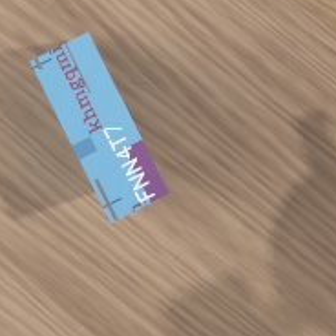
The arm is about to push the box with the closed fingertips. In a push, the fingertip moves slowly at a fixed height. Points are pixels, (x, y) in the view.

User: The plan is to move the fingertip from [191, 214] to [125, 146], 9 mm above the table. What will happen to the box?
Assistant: It slides along with almost no turn.
